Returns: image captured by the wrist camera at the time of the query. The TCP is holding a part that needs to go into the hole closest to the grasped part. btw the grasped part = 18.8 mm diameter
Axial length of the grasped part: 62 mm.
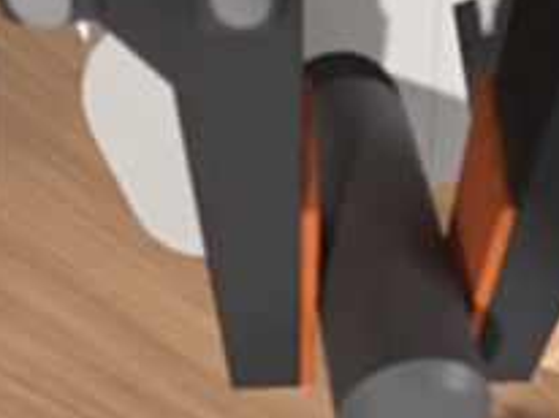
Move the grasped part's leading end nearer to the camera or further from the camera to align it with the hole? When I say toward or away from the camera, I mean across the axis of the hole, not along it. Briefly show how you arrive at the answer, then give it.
Leading end at (347, 131), hole at (337, 120)
Gap along the axis ≈ 1.9 mm
Pushed straight in, it lands at (346, 125)
Its miss has a component of 7.0 px further from the camera
Scale that way ≈ 6.27 px/mm
Offset = 7.0 / 6.27 = 1.1 mm
Answer: Nearer

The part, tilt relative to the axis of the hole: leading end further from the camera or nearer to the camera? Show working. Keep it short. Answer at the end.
Leading end at (347, 131)
50 mm back along its center line: (400, 360)
If it were straight, that would be at (400, 345)
The difference has a component of 14.6 px further from the camera
At about 6.17 px/mm, that's 14.6 / 6.17 = 2.4 mm
Its tail end leans asin(2.4 / 50) = 3° that way, so its leading end points nearer to the camera
Answer: Nearer
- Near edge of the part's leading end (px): (337, 86)
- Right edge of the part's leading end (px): (394, 117)
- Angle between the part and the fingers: 78°
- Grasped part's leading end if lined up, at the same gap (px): (338, 127)
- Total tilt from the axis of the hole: 3°
